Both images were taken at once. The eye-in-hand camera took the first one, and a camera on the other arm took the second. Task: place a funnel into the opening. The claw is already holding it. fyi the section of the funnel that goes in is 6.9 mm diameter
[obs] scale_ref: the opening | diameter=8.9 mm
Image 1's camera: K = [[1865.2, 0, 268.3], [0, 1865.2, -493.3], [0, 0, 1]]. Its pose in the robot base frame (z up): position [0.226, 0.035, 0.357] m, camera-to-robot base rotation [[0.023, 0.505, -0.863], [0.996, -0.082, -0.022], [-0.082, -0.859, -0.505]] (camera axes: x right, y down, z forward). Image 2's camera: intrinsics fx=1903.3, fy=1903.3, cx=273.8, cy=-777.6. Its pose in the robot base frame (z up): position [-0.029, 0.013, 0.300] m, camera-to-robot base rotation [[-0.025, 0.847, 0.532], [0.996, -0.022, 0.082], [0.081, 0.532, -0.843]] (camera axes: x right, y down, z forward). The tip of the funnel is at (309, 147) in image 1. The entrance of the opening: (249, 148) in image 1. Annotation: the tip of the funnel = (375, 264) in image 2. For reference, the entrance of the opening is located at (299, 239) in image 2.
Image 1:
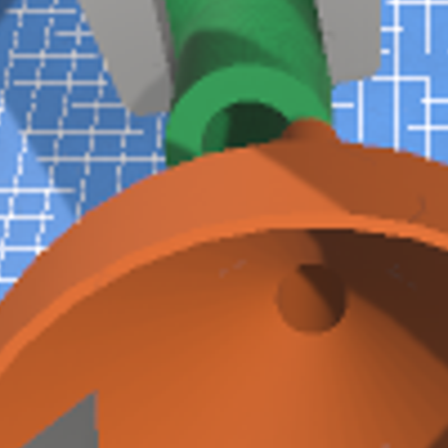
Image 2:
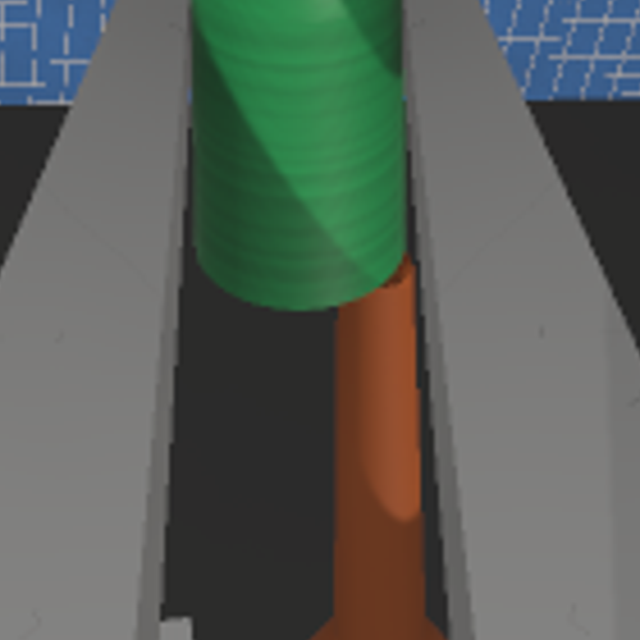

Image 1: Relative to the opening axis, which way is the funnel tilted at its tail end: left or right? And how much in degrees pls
0 deg
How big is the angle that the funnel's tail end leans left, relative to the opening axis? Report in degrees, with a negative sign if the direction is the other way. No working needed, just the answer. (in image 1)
0
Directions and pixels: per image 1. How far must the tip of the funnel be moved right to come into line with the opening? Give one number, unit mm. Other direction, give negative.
-5.5
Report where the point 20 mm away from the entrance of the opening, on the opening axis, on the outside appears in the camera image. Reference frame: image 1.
(242, 252)
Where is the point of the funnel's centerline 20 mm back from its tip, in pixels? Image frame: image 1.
(311, 247)
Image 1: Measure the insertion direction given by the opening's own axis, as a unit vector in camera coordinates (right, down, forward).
[0.02, -0.07, 1.00]
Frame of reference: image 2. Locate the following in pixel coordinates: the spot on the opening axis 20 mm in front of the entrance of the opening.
(302, 490)
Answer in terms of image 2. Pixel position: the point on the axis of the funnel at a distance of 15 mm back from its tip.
(377, 456)
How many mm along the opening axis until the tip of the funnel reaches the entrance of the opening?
2.0 mm
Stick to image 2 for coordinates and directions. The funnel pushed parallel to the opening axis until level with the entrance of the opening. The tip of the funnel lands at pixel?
(374, 238)
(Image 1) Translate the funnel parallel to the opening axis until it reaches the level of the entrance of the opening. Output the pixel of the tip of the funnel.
(309, 138)
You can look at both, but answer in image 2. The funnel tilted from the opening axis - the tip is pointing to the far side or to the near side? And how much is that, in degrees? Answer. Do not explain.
1 deg to the far side
